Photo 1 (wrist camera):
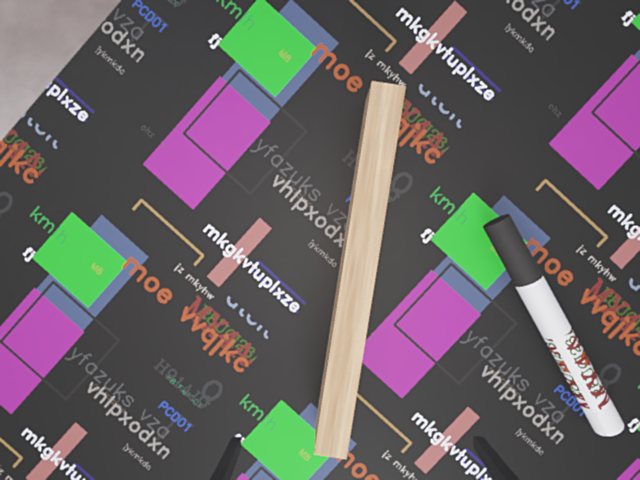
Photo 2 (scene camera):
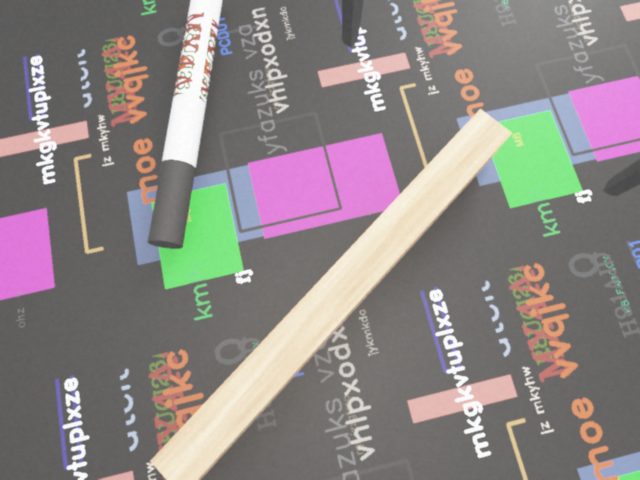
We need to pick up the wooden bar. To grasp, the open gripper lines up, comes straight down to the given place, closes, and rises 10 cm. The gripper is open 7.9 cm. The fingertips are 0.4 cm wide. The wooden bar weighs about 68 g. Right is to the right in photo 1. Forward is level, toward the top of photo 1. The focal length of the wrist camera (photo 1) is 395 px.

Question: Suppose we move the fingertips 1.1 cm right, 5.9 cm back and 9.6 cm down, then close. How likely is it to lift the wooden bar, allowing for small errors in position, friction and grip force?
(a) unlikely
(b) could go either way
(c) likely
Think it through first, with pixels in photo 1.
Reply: Open fingertips: (295, 449) and (429, 449)
Their height above the table: 1.2 cm
Way in: clear.
Between the pads: nothing. They close 0.4 cm to the side of it.
Answer: a
